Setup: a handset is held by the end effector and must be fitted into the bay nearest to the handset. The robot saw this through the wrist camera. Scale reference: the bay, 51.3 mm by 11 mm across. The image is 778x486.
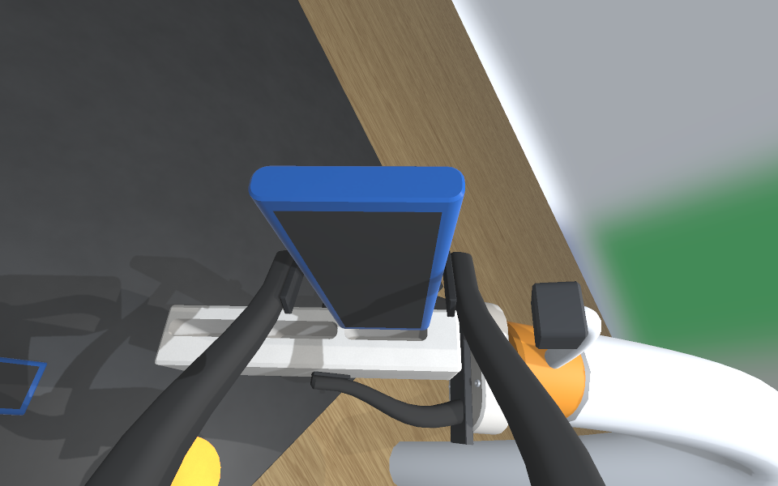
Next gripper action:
It's lined up and straight, so guide it straight in.
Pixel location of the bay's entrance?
[385, 331]
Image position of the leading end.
[383, 320]
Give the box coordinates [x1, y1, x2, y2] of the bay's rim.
[343, 321, 427, 341]
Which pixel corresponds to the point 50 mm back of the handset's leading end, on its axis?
[377, 291]
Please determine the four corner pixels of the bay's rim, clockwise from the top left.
[345, 321], [427, 323], [427, 341], [343, 339]
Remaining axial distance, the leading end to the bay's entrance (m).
Hard to tell from nearly end-on: about 0.007 to 0.031 m. A look from the side would settle it.
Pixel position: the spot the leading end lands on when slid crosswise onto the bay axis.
[383, 320]
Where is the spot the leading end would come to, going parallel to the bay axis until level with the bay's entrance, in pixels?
[385, 331]
